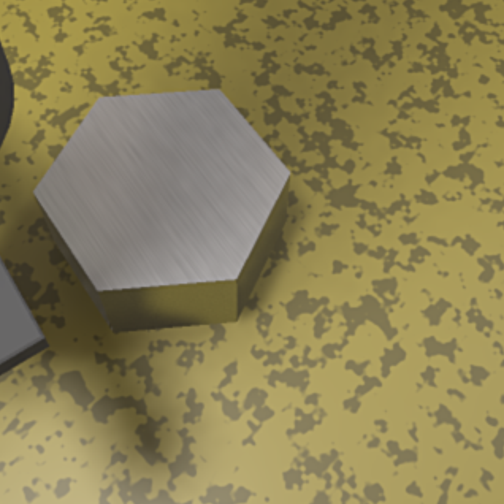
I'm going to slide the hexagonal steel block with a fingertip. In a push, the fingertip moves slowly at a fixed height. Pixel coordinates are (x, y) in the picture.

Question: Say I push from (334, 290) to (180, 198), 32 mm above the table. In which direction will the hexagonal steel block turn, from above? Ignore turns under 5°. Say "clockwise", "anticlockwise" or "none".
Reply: none
